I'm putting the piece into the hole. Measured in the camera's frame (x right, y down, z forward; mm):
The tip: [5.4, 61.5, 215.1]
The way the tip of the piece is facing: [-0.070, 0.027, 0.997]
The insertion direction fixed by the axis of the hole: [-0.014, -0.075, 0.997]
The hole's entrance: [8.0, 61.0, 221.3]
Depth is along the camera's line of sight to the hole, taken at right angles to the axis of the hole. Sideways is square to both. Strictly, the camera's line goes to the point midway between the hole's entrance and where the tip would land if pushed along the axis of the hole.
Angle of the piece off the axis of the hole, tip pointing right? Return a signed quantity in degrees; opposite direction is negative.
-4
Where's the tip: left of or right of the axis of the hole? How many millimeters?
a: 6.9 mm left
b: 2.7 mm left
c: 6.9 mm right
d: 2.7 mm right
b
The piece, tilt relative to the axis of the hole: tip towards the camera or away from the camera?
Away
